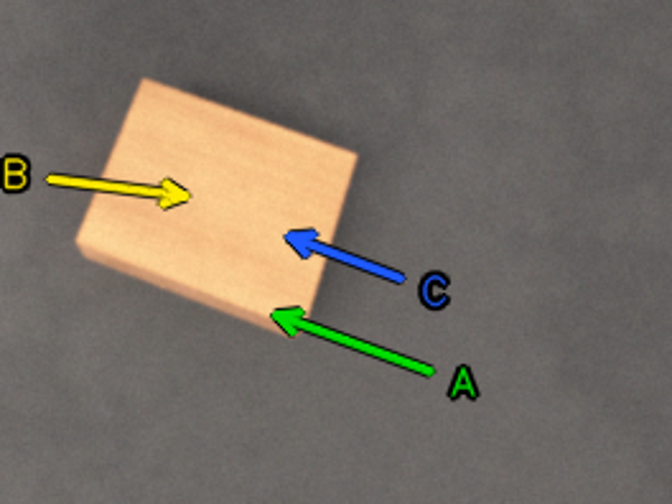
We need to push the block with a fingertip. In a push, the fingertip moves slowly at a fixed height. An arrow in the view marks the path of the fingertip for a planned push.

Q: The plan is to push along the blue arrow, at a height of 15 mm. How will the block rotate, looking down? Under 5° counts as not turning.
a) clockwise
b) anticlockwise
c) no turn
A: c
